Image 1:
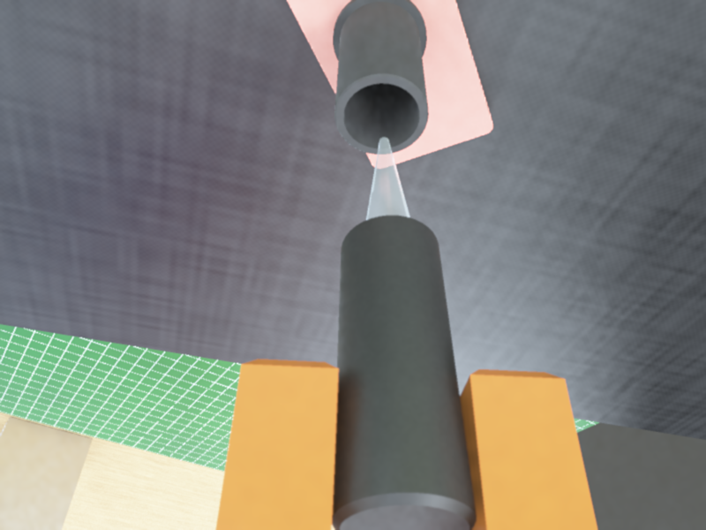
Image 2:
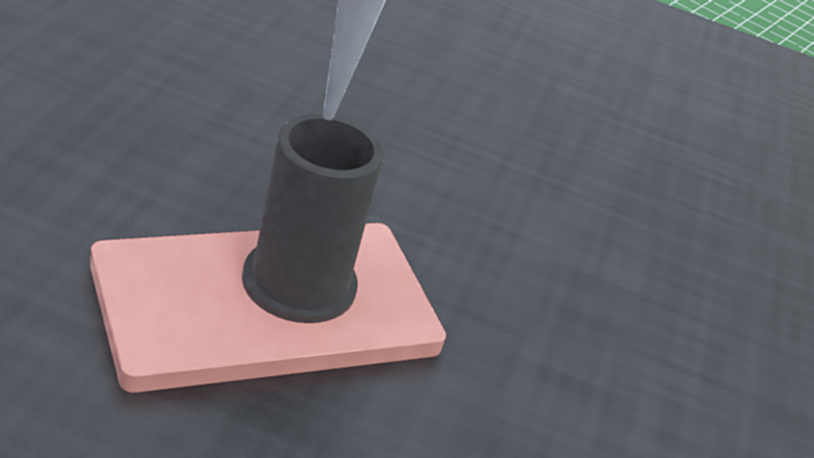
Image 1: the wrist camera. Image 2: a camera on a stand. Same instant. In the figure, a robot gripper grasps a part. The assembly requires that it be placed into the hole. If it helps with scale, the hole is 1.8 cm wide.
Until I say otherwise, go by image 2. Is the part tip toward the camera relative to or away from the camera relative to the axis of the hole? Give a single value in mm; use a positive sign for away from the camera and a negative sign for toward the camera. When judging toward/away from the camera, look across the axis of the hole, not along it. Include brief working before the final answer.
Image 2: tip at [327, 117], hole at [331, 143]
Image 1: tip at [384, 141], hole at [381, 117]
Let g be the gap along the axis, d the offset away from image 2's camera, and s the offset to the right in image 2
s ≈ -1.9 mm
In image 2 it looks 5.0 mm out along the axis: 0.83 g + 0.56 d = 5.0
In image 1 it looks 0.5 mm across the axis (right is positive): -1.0 d + 0.09 s = 0.5
Solving: g = 6.5 mm, d = -0.7 mm
Answer: -0.7
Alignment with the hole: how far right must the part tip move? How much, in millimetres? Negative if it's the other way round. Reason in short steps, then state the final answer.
Tip at [327, 117], hole at [331, 143]
Gap along the axis ≈ 6.5 mm
Pushed straight in, it lands at [322, 143]
Its miss has a component of 9.5 px left
Scale that way ≈ 4.89 px/mm
Offset = 9.5 / 4.89 = 1.9 mm
Answer: 1.9
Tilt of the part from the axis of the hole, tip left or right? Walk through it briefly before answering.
Tip at [327, 117]
20 mm back along its center line: [351, 32]
If it were straight, that would be at [347, 30]
The difference has a component of 4.9 px right
At about 5.26 px/mm, that's 4.9 / 5.26 = 0.9 mm
Its tail end leans asin(0.9 / 20) = 3° that way, so its tip points left
Answer: Left
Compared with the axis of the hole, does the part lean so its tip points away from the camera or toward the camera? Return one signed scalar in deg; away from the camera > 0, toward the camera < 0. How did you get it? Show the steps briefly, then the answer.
If it were straight, the part would be seen about 57° from end-on
It's seen about 57° from end-on
Its tail end leans 57 - 57 = 0°
Answer: 0
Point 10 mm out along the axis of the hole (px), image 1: [382, 143]
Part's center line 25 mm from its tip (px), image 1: [387, 211]
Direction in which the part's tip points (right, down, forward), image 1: [0.01, -0.71, 0.70]
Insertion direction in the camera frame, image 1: [0.02, -0.74, 0.67]
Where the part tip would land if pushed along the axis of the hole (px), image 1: [383, 124]
